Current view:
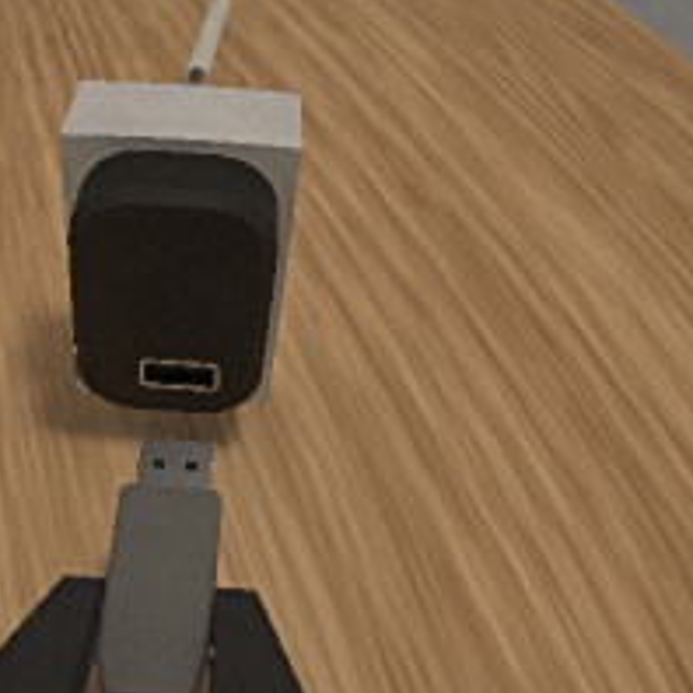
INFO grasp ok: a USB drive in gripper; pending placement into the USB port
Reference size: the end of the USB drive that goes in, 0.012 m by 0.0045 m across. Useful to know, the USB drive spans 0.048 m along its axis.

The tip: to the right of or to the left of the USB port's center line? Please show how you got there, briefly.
Tip at (178, 448), USB port at (179, 375)
Gap along the axis ≈ 15.9 mm
Pushed straight in, it lands at (185, 383)
Its miss has a component of 6.8 px to the right
Scale that way ≈ 5.59 px/mm
Offset = 6.8 / 5.59 = 1.2 mm
So: right
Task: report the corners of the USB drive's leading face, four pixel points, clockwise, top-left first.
(142, 436), (214, 442), (212, 460), (142, 454)
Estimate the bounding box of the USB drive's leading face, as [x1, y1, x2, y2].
[142, 436, 214, 460]
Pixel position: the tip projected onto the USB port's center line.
(171, 440)
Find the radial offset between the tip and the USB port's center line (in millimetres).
2.2 mm
